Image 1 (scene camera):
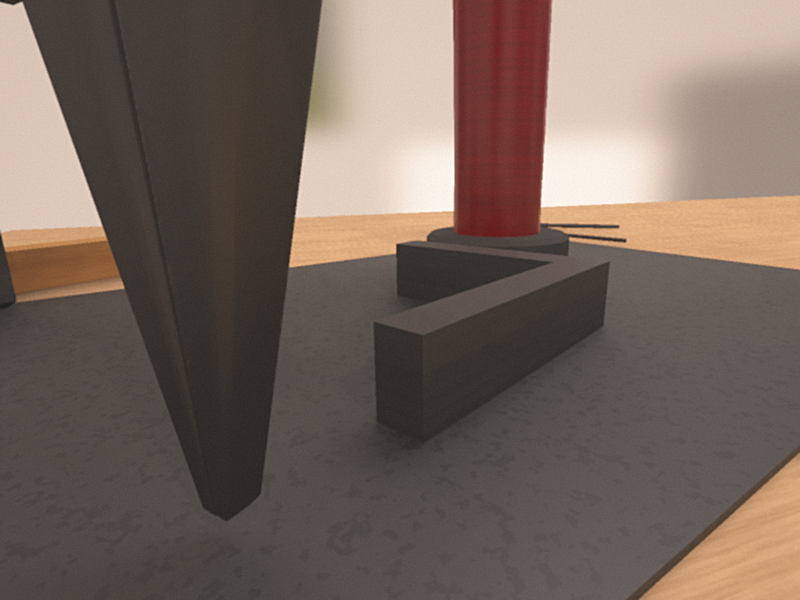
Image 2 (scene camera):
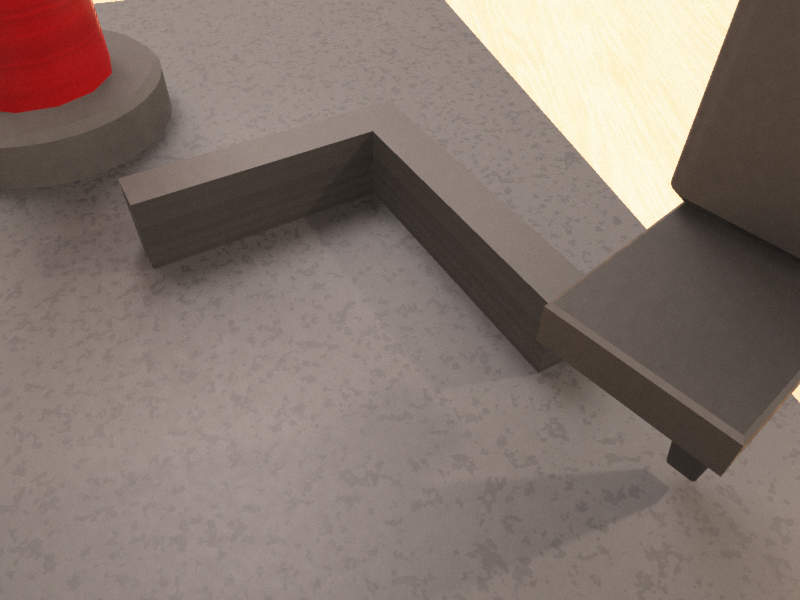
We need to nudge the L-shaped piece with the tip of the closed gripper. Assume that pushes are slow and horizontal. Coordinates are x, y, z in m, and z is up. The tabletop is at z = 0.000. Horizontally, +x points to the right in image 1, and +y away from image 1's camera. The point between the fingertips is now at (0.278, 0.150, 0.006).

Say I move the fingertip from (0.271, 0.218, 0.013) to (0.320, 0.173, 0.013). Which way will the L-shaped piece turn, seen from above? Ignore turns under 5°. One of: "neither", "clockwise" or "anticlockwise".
anticlockwise
